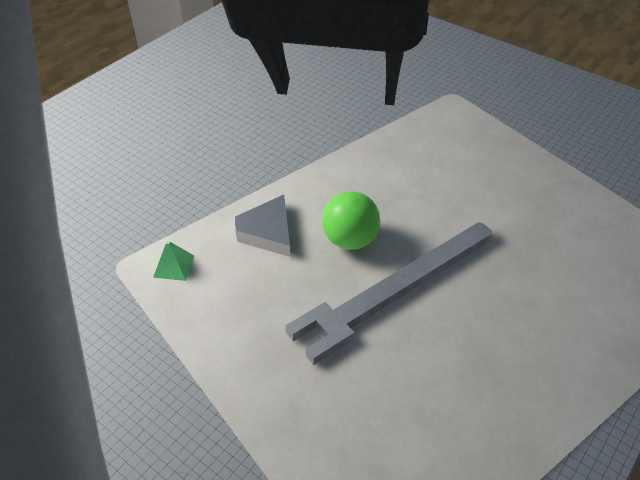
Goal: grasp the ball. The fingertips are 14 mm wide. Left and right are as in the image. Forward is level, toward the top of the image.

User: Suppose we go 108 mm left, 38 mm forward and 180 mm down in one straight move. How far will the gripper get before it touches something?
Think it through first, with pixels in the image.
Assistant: Path of the gripper's tip: (336, 91) to (221, 227)
Height above the table: 212 mm to 33 mm
Nothing is in the way.
Answer: All the way
